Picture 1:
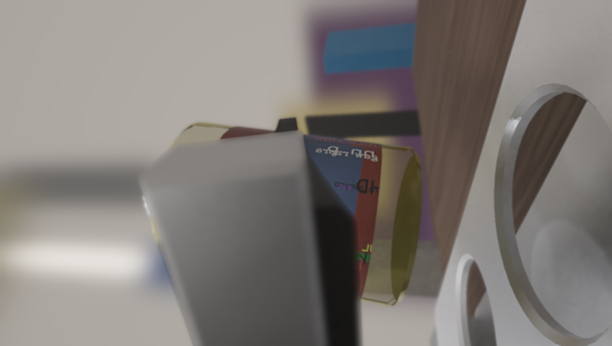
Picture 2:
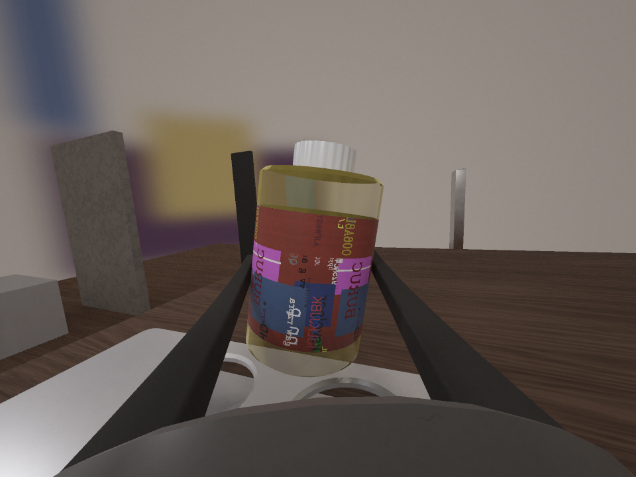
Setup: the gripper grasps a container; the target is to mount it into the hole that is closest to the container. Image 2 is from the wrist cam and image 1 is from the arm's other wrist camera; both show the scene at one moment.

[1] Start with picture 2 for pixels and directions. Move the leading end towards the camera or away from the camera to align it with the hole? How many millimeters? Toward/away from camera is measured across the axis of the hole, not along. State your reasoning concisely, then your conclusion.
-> Picture 2: leading end at (302, 340), hole at (347, 426)
Picture 1: leading end at (403, 225), hole at (537, 209)
Let g be the gap along the axis, d the offset away from picture 2's camera, and s the offset to the right in picture 2
s ≈ -19.4 mm
In picture 2 it looks 34.4 mm out along the axis: 0.69 g + 0.72 d + 0.07 s = 34.4
In picture 1 it looks 39.5 mm out along the axis: 0.92 g + 0.34 d - 0.21 s = 39.5
Solving: g = 31.2 mm, d = 19.8 mm
So: 19.8 mm towards

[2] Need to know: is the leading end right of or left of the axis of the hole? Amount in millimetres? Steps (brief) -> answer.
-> Leading end at (302, 340), hole at (347, 426)
Gap along the axis ≈ 31.5 mm
Pushed straight in, it lands at (306, 395)
Its miss has a component of 39.5 px left
Scale that way ≈ 2.03 px/mm
Offset = 39.5 / 2.03 = 19.5 mm
So: 19.5 mm left

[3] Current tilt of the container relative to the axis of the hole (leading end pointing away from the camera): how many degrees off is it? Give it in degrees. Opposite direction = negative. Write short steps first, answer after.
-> If it were straight, the container would be seen about 59° from end-on
It's seen about 59° from end-on
Its tail end leans 59 - 59 = 0°
So: 0

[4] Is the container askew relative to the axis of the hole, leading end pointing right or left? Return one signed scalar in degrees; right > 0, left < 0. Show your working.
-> Leading end at (302, 340)
50 mm back along its center line: (314, 245)
If it were straight, that would be at (296, 244)
The difference has a component of 17.2 px right
At about 2.07 px/mm, that's 17.2 / 2.07 = 8.3 mm
Its tail end leans asin(8.3 / 50) = 10° that way, so its leading end points left
So: -10
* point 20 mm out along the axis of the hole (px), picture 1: (454, 208)
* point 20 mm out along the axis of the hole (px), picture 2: (346, 387)
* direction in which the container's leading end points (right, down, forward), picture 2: [-0.12, 0.98, 0.15]
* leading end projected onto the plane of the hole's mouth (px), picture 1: (500, 227)

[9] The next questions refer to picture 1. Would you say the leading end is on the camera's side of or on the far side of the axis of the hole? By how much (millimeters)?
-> 26.9 mm to the far side

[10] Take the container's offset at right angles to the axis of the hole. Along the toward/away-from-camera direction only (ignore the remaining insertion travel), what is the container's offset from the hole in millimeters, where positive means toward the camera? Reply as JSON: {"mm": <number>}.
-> {"mm": -26.9}
